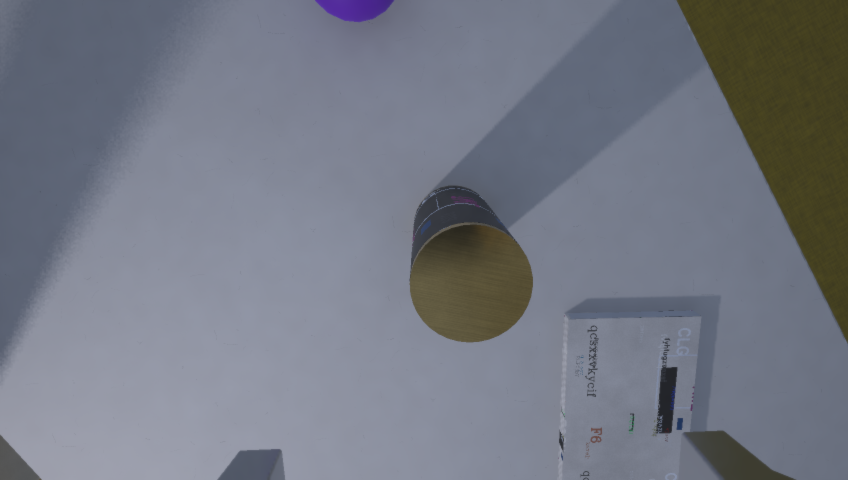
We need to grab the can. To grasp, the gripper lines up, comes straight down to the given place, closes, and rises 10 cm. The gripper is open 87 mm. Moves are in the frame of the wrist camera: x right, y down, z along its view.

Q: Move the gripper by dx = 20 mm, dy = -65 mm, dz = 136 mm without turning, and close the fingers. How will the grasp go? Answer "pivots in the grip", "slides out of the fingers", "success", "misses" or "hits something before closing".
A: slides out of the fingers

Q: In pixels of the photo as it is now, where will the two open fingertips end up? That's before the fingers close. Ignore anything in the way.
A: (402, 214) and (584, 206)

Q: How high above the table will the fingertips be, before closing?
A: 102 mm
